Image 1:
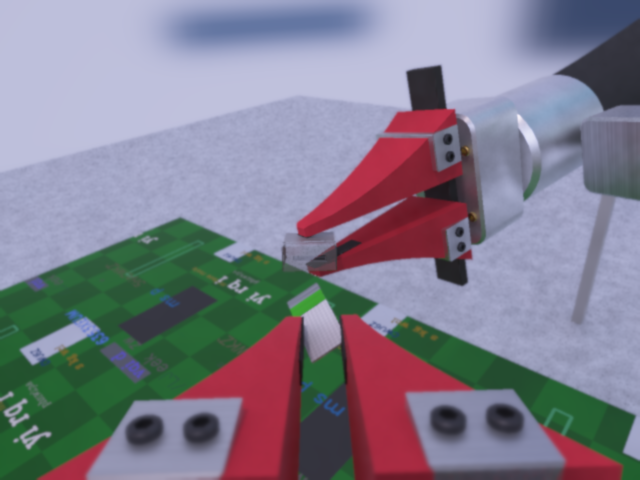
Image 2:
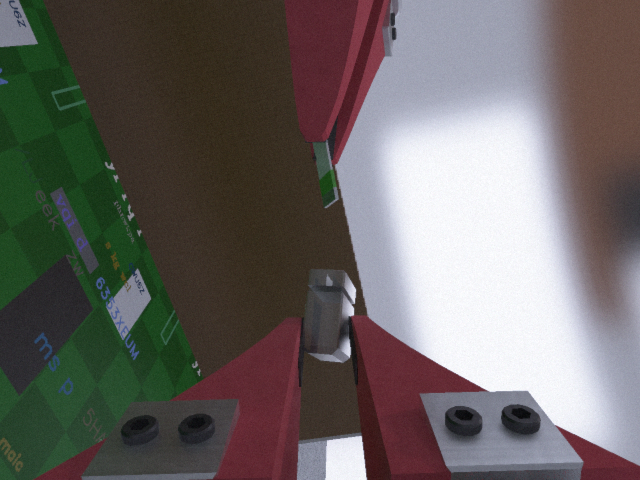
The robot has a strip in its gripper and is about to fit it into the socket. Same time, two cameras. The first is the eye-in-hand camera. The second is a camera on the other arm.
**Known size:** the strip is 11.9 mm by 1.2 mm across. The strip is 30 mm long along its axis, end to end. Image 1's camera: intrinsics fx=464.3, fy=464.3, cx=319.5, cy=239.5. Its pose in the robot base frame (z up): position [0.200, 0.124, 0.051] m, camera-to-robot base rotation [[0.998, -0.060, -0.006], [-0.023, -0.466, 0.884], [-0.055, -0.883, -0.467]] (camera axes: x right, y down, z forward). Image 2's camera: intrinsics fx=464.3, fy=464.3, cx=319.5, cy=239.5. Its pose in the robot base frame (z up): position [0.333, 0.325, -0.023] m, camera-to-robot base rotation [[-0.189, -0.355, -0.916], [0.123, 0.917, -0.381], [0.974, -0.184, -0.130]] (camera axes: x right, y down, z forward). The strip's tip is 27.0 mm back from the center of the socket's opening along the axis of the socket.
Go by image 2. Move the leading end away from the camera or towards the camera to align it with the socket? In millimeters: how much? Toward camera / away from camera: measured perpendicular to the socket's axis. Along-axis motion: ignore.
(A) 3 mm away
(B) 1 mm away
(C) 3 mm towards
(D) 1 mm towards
C

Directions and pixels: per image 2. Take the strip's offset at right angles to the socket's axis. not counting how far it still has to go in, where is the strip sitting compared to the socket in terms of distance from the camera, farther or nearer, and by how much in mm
farther, 3 mm

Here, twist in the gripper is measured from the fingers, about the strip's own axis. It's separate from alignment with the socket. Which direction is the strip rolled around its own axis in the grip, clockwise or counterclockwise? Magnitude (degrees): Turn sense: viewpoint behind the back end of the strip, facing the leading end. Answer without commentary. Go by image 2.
29 degrees counterclockwise

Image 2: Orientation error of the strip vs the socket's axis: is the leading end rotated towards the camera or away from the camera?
Away

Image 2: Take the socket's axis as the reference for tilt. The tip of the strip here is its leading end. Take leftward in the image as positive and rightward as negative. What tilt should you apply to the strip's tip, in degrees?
16°

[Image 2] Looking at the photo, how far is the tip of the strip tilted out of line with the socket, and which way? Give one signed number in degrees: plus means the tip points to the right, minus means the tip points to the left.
16°

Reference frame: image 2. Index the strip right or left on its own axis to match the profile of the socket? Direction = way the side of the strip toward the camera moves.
Left

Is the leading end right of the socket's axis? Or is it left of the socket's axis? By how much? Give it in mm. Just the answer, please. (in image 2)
4 mm left

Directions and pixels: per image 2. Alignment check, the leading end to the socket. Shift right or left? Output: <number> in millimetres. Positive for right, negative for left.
4

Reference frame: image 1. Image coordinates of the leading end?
[302, 293]

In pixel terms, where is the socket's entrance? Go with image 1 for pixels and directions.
[309, 258]

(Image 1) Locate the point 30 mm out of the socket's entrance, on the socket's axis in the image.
[308, 284]

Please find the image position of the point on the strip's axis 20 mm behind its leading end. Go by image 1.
[319, 329]

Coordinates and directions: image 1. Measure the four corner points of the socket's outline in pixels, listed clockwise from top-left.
[293, 256], [325, 255], [325, 260], [293, 261]

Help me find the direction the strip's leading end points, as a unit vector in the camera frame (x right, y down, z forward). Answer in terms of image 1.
[-0.28, -0.44, 0.85]

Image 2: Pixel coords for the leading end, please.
[331, 203]

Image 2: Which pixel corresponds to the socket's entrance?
[334, 279]

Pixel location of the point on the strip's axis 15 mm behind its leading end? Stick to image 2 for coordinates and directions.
[323, 161]

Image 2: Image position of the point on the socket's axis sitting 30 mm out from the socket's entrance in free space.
[343, 192]

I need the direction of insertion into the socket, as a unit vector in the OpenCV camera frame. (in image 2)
[-0.11, 0.93, -0.34]

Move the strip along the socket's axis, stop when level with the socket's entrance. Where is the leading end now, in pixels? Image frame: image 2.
[322, 280]

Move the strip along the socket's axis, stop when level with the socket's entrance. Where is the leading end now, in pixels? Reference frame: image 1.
[304, 269]
